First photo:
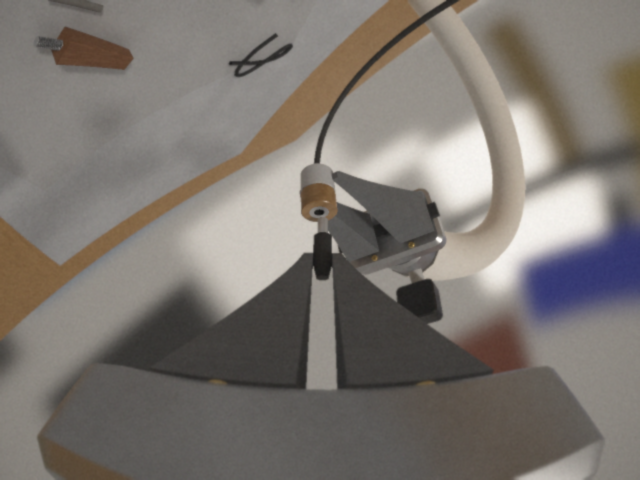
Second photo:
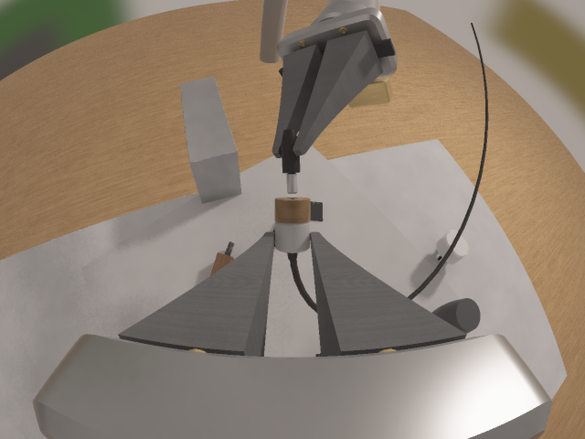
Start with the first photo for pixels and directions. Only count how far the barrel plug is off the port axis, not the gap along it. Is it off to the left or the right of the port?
right
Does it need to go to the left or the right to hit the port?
left
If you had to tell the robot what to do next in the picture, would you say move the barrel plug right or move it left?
I'd say move it left.
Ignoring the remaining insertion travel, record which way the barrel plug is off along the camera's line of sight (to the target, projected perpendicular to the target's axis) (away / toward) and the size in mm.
Away, 2.4 mm
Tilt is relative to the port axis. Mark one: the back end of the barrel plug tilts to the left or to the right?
left
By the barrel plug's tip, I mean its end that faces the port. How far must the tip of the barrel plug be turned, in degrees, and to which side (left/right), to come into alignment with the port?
3.5 degrees, left
